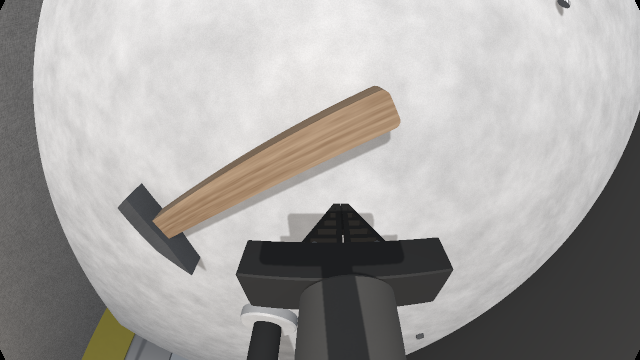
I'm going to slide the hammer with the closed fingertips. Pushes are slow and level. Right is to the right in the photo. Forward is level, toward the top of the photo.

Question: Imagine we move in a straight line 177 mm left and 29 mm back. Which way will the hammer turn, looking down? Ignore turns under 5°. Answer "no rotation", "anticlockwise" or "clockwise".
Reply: anticlockwise
